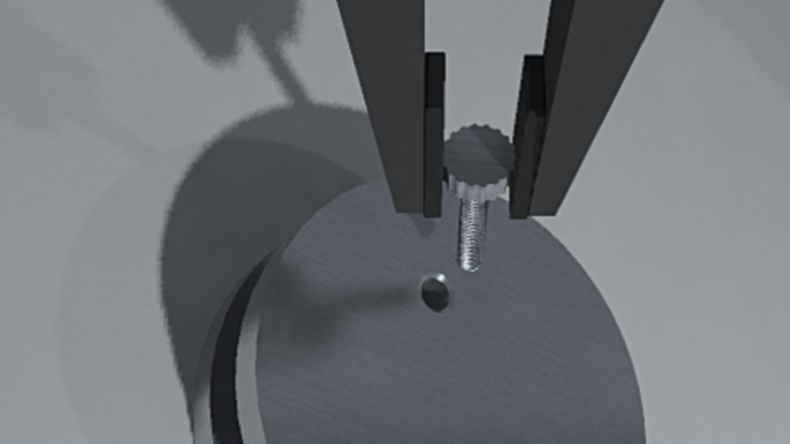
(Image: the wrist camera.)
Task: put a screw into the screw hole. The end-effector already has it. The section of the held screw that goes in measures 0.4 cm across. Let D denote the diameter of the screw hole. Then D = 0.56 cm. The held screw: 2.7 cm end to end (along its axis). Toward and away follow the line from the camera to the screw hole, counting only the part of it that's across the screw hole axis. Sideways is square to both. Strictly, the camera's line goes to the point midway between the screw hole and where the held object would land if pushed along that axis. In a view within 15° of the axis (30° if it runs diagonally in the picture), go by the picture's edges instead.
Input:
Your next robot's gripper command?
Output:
Tilt the screw's tail end 23.0 degrees down in the image and 24.7 degrees away from the camera, pivoting on its leading end. Move the screw 2 mm down in the image and 2 mm toward the camera. Then slide it straight in.
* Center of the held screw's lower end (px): (469, 260)
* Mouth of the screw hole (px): (437, 292)
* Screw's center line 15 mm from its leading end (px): (474, 207)
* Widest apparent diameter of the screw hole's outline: 35 px
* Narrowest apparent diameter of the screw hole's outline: 26 px
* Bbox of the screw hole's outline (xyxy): [423, 276, 452, 309]
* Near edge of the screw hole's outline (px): (426, 299)
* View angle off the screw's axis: 29.3 degrees
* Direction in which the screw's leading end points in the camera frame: [-0.04, 0.37, 0.93]
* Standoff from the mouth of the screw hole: 8 mm
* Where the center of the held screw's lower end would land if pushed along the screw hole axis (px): (438, 279)
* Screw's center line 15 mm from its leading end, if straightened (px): (531, 222)
